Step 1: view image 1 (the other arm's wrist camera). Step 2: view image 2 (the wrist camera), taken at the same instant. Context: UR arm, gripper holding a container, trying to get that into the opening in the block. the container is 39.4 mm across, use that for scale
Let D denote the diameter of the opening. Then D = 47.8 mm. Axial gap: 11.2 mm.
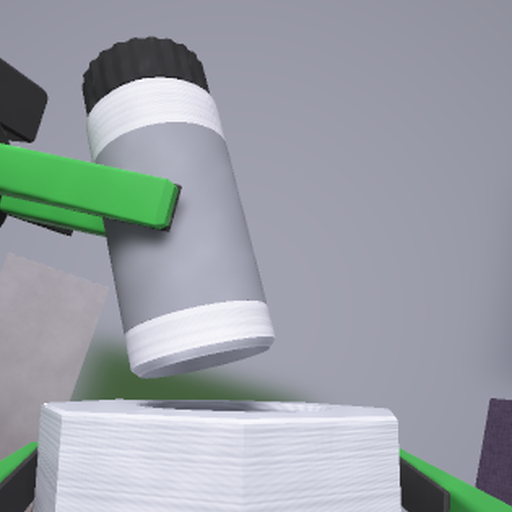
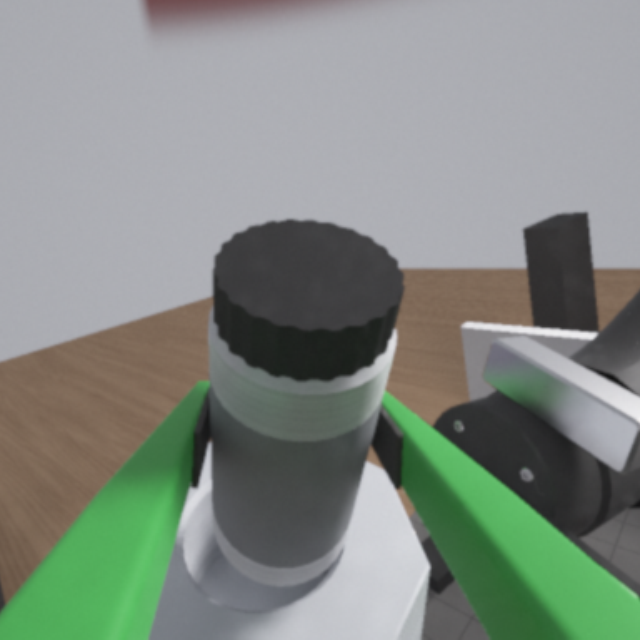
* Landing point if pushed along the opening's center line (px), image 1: (204, 405)
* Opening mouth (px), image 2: (262, 525)

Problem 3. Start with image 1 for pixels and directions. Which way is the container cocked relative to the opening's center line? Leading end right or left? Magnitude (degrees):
Right, 14°
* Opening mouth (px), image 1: (233, 405)
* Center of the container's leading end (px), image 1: (205, 363)

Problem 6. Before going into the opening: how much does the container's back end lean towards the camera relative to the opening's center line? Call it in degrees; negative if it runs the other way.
-3

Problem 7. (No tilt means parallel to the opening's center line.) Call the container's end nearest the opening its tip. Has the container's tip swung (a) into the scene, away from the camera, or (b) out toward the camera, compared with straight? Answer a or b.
b
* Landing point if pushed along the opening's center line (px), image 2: (280, 541)
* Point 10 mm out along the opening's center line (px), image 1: (233, 368)
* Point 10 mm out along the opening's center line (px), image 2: (261, 499)
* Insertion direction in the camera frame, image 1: [-0.02, 0.99, -0.16]
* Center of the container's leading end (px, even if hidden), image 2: (280, 512)

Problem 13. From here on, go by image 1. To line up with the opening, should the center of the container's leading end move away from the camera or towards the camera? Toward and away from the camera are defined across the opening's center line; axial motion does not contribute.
Away

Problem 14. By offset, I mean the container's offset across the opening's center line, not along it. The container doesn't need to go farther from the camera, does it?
Yes, it does.
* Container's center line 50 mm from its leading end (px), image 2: (294, 394)
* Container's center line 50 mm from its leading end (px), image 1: (168, 194)

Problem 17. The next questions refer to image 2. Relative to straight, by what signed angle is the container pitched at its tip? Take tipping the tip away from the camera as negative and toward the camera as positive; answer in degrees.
-14°

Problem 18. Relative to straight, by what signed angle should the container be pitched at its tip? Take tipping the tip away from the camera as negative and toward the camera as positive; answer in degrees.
+14°
